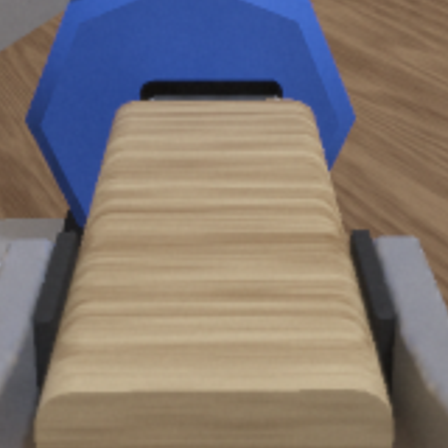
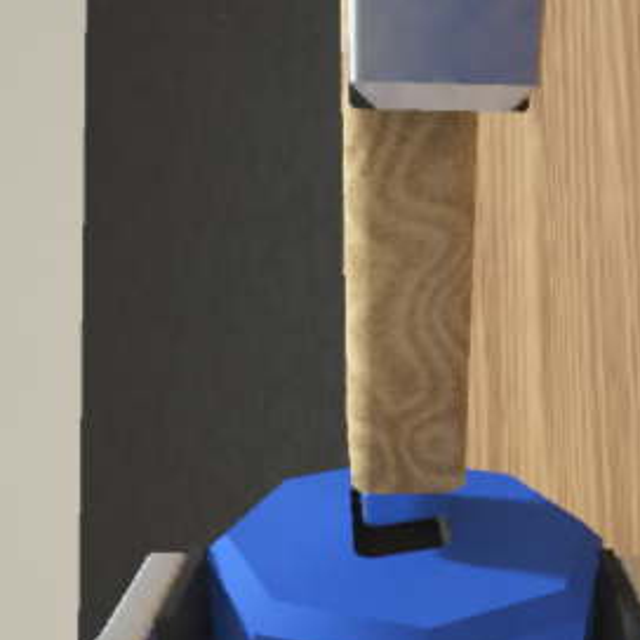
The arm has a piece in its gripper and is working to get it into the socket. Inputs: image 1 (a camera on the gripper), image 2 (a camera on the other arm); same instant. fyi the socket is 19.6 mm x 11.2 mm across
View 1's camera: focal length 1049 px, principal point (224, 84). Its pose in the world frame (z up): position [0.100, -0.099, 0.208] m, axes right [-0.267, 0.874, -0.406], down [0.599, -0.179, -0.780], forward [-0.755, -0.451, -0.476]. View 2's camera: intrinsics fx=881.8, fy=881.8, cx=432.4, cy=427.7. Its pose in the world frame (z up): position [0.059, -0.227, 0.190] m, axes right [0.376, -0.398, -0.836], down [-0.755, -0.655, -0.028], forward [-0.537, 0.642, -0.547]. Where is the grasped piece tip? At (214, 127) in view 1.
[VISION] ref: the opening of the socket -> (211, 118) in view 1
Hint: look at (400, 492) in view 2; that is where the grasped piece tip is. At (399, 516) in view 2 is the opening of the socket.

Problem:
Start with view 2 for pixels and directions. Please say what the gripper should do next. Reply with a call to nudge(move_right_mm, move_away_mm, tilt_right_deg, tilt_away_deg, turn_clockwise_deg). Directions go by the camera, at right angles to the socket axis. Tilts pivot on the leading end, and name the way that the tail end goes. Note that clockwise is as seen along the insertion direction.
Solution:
nudge(-0.2, -0.4, 0, 0, 0)
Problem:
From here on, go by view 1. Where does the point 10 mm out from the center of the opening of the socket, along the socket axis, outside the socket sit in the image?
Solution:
(211, 145)
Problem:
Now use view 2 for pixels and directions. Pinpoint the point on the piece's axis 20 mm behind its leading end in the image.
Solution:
(402, 324)
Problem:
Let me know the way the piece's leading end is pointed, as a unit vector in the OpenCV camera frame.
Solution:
[-0.02, 0.94, 0.35]
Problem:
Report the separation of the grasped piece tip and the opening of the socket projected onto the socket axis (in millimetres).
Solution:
3
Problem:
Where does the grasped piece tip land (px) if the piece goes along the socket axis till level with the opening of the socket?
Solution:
(400, 515)
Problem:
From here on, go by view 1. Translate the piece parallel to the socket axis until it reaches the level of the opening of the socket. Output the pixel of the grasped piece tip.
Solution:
(214, 119)
